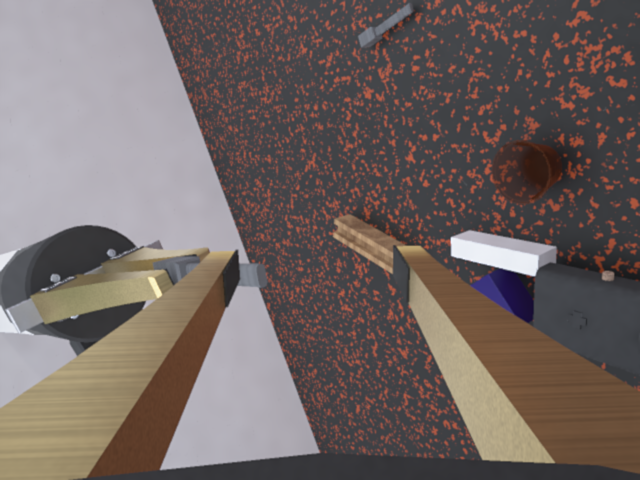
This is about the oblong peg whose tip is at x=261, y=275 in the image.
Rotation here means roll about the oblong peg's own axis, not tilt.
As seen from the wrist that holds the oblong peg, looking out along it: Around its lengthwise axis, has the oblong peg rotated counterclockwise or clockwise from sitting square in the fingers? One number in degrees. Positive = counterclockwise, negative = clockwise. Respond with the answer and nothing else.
12.2
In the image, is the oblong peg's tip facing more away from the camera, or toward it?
Toward
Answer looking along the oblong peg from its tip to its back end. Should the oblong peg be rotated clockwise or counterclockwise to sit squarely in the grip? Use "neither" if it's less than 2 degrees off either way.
Counterclockwise
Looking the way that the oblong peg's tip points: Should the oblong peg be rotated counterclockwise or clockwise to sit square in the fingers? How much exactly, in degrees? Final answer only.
12.2 degrees clockwise
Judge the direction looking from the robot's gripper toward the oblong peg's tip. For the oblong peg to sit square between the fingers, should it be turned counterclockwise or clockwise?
Clockwise
